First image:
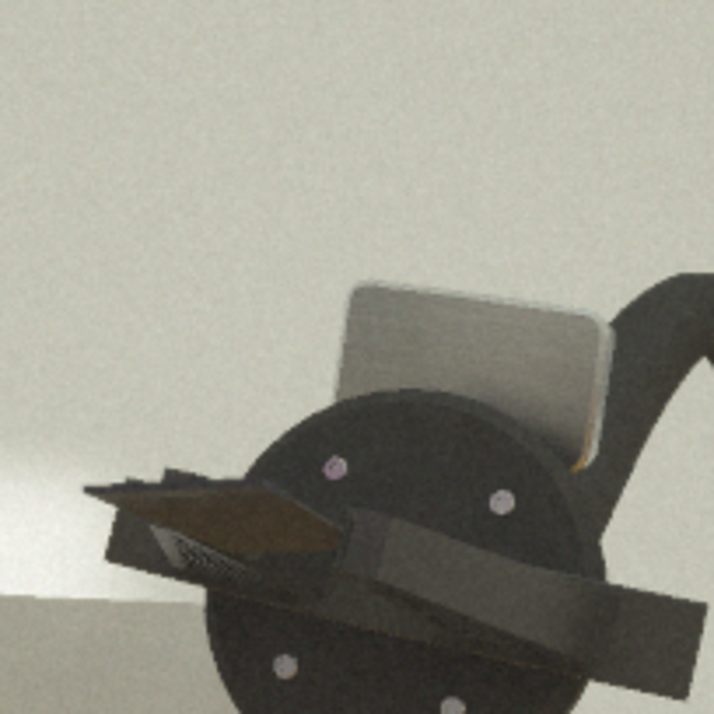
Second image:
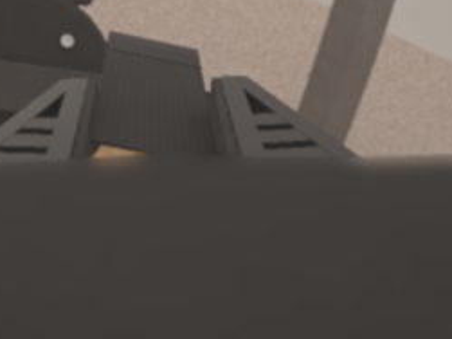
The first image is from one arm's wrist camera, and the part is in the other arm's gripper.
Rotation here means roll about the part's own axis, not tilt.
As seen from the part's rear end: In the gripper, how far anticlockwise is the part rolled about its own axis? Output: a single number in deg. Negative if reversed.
-14

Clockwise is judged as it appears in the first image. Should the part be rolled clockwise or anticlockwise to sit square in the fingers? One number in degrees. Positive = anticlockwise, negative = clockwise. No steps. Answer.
-14

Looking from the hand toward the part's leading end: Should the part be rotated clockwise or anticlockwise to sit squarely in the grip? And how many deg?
14° anticlockwise
